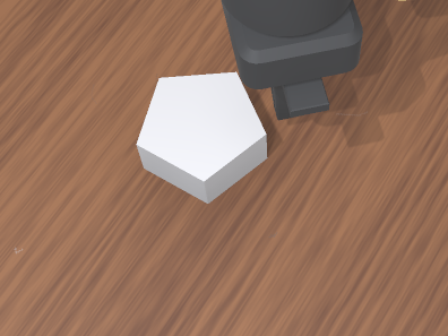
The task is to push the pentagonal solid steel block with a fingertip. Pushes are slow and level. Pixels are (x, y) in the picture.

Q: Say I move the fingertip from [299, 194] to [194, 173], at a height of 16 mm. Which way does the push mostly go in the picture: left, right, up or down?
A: left

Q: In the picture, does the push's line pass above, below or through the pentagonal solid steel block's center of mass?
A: Below it

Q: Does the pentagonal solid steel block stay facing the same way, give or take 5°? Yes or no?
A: No
